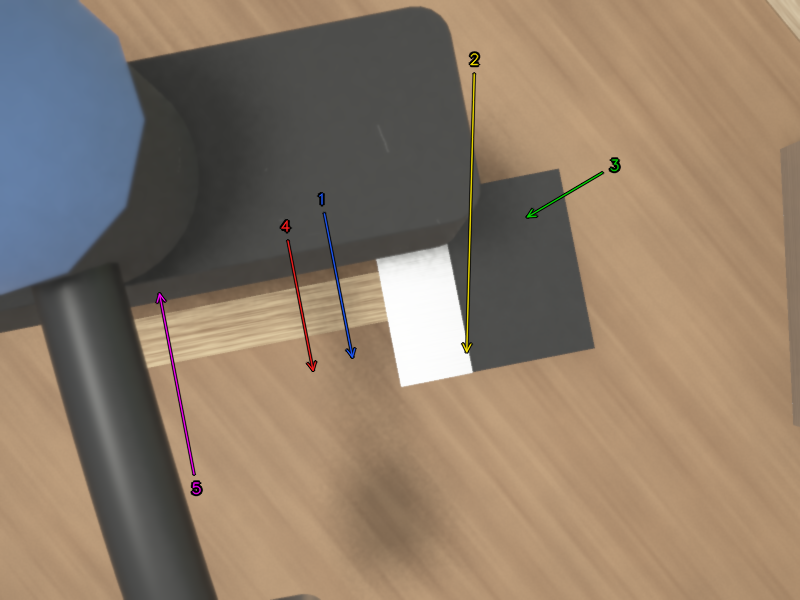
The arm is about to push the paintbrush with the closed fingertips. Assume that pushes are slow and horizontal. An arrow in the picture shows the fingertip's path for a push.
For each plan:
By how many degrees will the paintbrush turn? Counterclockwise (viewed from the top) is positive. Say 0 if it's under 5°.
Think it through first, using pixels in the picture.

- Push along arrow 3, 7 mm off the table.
Center of mass: [402, 292]
Path: [602, 172] to [527, 216]
Looking along the push, its line passes 1 mm right of the center of mass.
That leaves almost no lever to turn it.
Answer: 0
